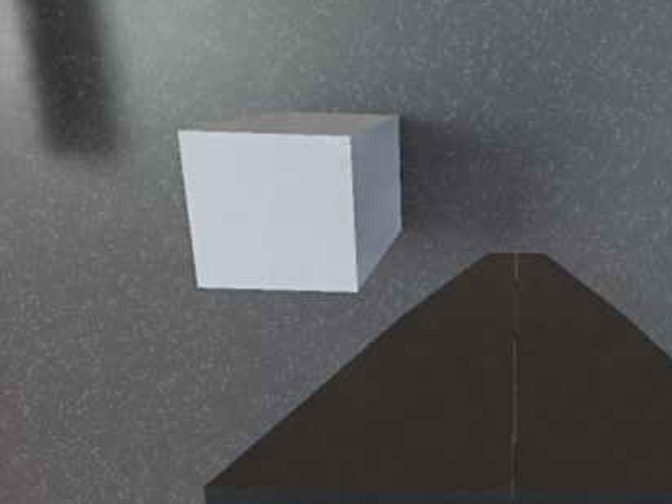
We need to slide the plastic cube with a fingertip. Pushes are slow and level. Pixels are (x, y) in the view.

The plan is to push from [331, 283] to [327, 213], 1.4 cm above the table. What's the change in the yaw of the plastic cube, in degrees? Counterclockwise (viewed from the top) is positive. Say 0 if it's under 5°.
0
